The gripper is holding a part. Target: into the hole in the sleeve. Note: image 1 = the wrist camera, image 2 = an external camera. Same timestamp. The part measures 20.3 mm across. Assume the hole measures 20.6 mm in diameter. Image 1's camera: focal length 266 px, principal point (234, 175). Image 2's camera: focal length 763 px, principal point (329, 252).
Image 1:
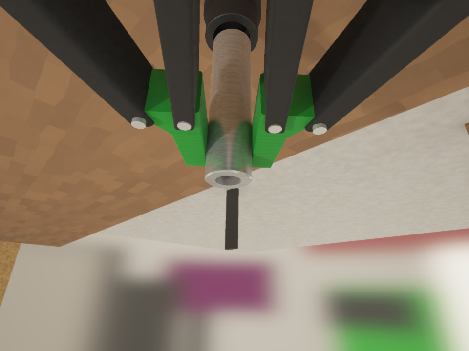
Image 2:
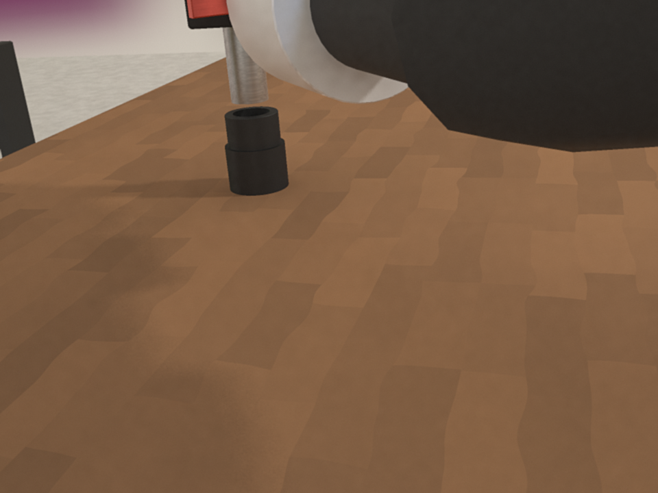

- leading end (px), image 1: (232, 45)
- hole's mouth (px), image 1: (231, 38)
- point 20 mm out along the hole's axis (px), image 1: (230, 65)
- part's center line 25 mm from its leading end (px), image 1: (231, 81)
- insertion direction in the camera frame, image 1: [0.02, -0.92, 0.39]
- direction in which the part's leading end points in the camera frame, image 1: [0.02, -0.92, 0.39]
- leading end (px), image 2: (250, 100)
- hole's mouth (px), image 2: (251, 112)
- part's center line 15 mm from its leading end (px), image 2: (247, 72)
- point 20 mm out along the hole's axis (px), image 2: (247, 75)
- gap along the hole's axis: 0.007 m
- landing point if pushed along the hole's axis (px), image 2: (251, 112)
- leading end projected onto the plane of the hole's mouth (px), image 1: (232, 36)
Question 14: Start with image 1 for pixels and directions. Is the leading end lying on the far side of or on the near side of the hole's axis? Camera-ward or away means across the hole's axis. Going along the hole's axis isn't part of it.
near side
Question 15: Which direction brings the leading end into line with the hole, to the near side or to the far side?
far side
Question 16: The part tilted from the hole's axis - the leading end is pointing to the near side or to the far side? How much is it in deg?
0.0°
